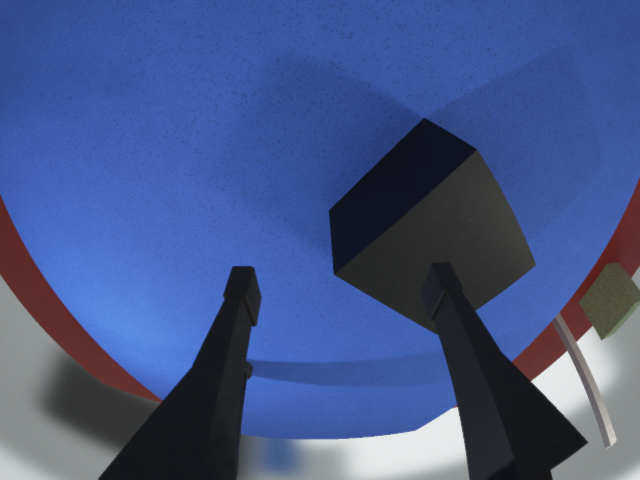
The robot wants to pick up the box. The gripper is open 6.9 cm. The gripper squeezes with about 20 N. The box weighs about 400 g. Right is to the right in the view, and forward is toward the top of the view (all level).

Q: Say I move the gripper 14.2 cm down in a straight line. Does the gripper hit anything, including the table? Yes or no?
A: Yes
